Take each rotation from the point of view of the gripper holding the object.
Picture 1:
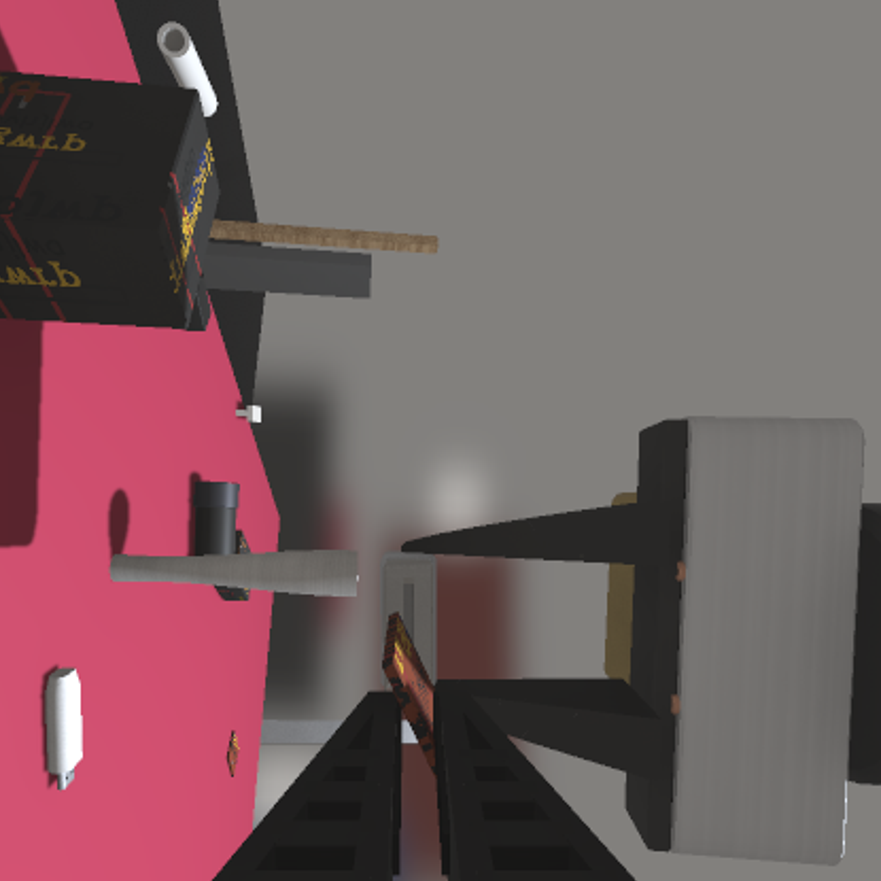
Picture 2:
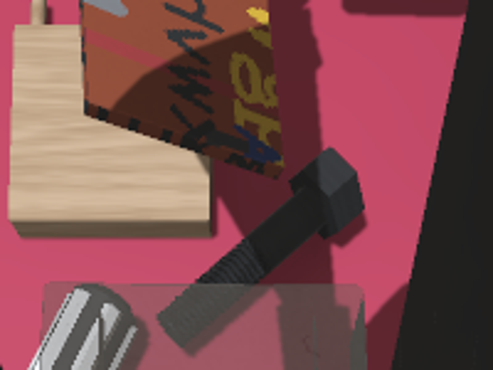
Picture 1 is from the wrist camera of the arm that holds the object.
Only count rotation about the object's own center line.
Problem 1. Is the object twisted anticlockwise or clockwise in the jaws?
anticlockwise
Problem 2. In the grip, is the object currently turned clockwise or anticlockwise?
anticlockwise
